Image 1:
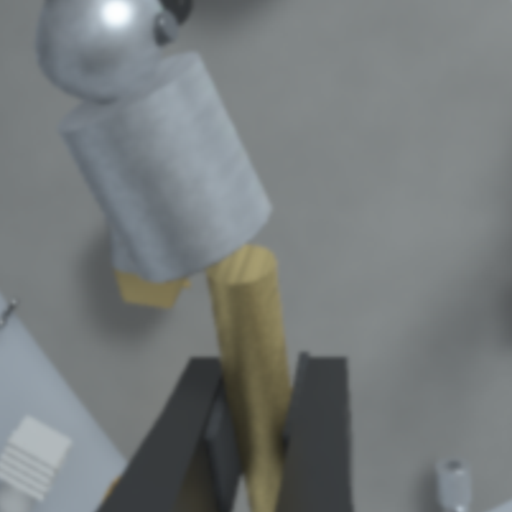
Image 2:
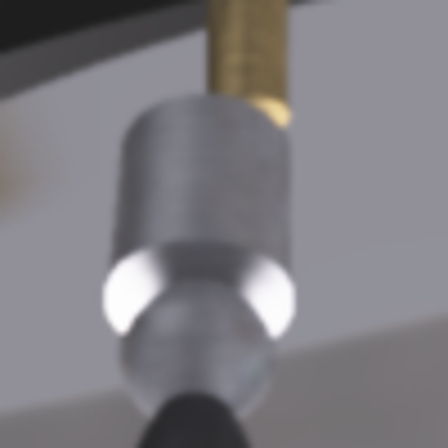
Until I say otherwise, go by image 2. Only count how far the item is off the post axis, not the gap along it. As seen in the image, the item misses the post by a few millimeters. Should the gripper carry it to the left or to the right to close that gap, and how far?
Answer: To the right, 4.0 mm
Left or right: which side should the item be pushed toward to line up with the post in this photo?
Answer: right
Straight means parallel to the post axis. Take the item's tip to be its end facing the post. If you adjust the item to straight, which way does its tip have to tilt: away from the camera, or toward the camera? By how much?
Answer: Toward the camera, 19 degrees
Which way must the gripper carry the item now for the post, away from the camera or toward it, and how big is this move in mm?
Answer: Away from the camera, 2.3 mm.
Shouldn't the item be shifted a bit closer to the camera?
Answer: No
